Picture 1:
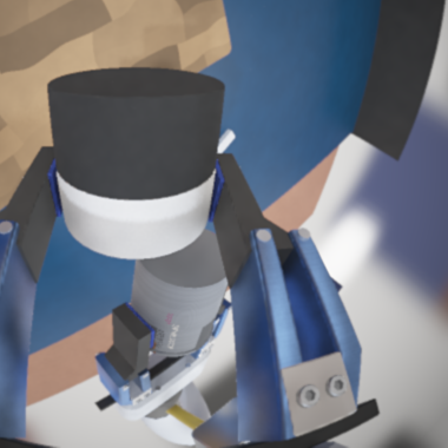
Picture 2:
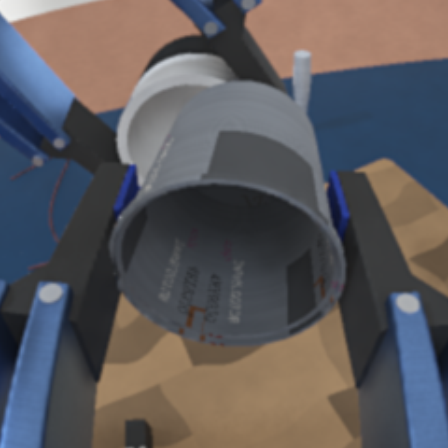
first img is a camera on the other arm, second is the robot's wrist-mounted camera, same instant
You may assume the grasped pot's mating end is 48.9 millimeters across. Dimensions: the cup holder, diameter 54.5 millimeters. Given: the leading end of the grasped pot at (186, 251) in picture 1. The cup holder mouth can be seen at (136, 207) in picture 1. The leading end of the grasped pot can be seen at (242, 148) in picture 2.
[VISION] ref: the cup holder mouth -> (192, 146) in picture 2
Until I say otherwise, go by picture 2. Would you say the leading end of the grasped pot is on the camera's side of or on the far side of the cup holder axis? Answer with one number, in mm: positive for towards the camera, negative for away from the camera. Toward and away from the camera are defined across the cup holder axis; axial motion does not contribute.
16

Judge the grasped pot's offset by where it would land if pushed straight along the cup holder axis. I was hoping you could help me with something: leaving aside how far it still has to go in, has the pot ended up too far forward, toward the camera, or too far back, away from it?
forward
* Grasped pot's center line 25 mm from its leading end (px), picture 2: (236, 192)
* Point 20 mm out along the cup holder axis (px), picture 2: (188, 174)
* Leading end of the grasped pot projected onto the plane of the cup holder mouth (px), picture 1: (192, 207)
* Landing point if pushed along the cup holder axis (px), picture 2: (241, 113)

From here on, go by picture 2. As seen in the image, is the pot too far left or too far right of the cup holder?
Too far right

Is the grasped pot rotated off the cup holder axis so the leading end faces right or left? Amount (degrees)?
5° right

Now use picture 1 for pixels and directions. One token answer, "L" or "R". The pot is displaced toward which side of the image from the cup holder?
R

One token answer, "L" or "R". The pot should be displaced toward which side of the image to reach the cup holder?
L

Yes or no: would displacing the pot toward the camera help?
Yes
